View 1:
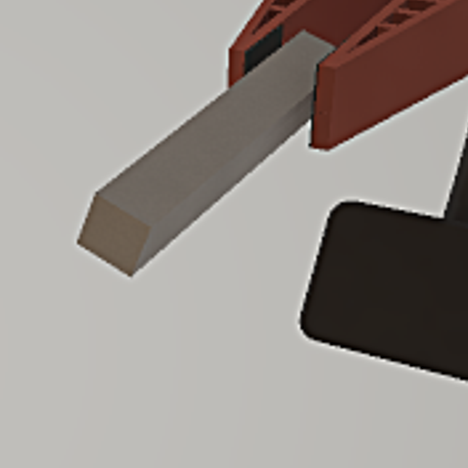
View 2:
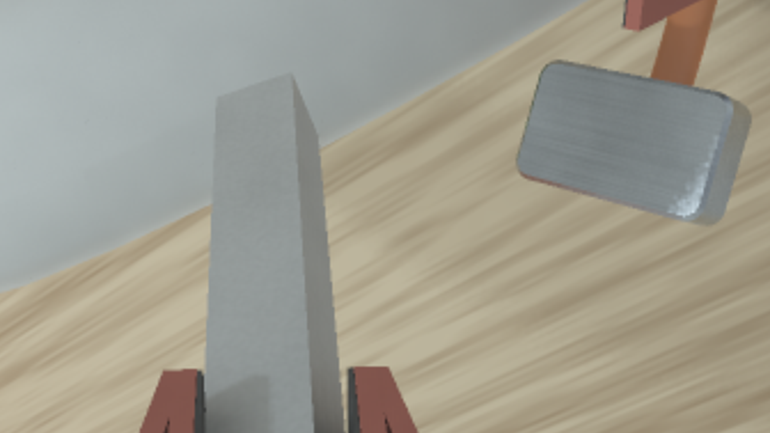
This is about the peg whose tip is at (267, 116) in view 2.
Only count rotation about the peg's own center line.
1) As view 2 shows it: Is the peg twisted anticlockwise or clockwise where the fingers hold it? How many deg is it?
anticlockwise, 19°

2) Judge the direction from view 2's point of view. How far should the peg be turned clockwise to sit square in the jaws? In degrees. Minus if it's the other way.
19

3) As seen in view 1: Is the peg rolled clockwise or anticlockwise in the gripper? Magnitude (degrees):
clockwise, 19°

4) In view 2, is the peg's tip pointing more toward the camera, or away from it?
away
